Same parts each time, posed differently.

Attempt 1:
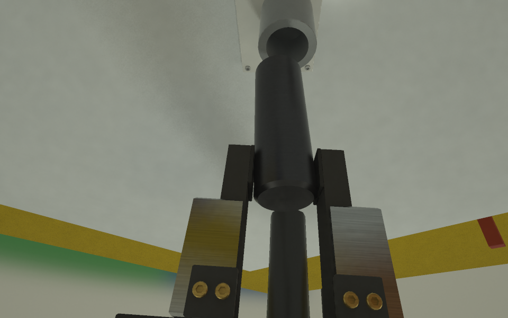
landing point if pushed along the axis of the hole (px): (278, 48)
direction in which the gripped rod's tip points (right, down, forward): [0.00, -0.82, 0.58]
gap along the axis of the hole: 29 mm

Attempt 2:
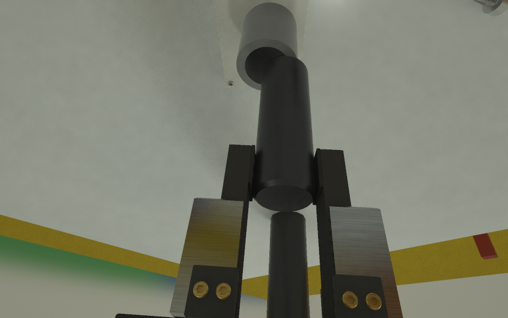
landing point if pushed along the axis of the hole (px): (284, 68)
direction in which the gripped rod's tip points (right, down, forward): [0.06, -0.81, 0.59]
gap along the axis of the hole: 7 mm

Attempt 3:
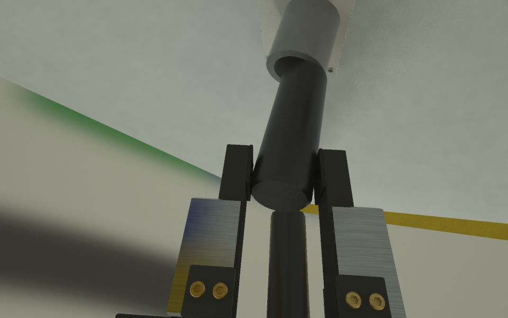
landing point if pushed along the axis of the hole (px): (306, 70)
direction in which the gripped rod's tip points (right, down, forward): [0.23, -0.76, 0.60]
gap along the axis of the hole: 7 mm

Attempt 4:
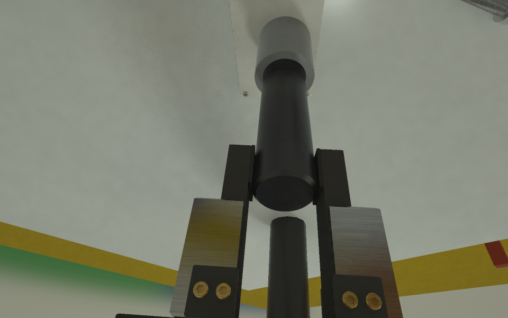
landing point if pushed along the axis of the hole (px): (283, 81)
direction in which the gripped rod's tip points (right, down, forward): [0.06, -0.70, 0.71]
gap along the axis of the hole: 8 mm

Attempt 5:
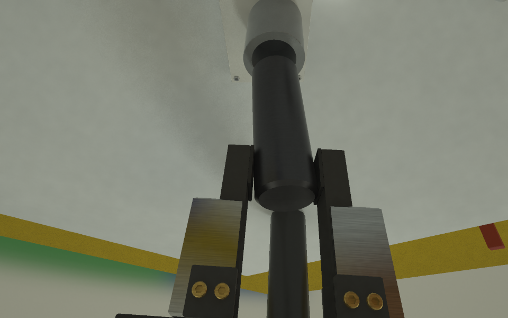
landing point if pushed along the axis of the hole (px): (274, 62)
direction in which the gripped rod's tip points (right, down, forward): [-0.03, -0.81, 0.58]
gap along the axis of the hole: 12 mm

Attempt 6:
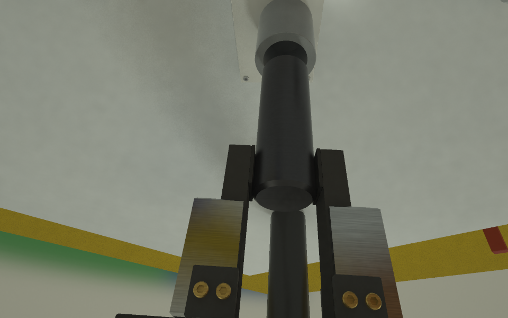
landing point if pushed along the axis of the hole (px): (285, 60)
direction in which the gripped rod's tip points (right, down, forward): [0.06, -0.81, 0.58]
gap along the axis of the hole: 14 mm

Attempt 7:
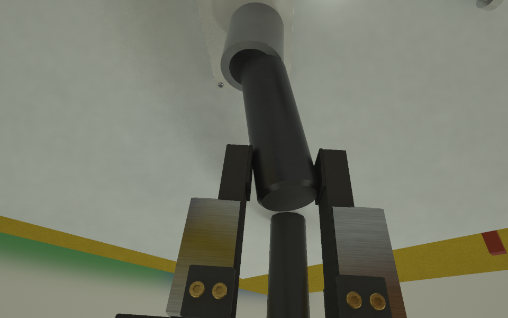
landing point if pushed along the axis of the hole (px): (263, 70)
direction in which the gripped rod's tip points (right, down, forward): [-0.12, -0.81, 0.57]
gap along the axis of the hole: 3 mm

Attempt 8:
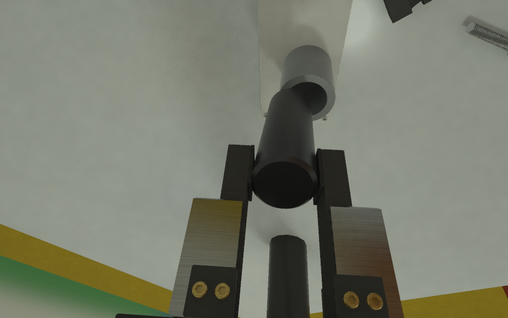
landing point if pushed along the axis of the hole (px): (290, 99)
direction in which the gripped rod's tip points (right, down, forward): [0.13, -0.53, 0.84]
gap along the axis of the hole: 11 mm
